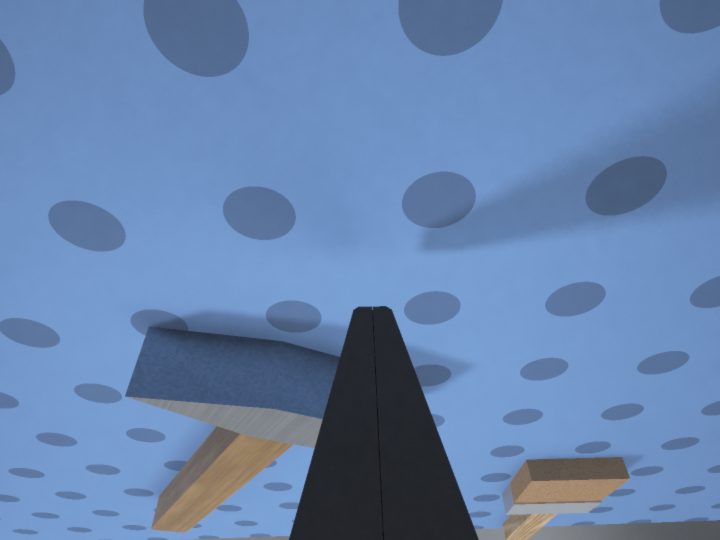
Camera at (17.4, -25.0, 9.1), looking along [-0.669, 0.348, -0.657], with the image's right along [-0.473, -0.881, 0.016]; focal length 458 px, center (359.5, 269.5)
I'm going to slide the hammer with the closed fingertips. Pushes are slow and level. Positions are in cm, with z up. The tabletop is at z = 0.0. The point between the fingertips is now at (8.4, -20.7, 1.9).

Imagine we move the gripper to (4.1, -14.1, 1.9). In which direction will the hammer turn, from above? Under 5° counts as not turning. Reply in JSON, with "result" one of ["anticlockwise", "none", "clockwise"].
{"result": "anticlockwise"}

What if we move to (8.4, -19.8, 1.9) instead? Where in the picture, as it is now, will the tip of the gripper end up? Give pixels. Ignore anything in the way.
(342, 323)

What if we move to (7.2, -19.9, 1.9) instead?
(368, 343)

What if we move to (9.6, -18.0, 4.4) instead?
(251, 407)
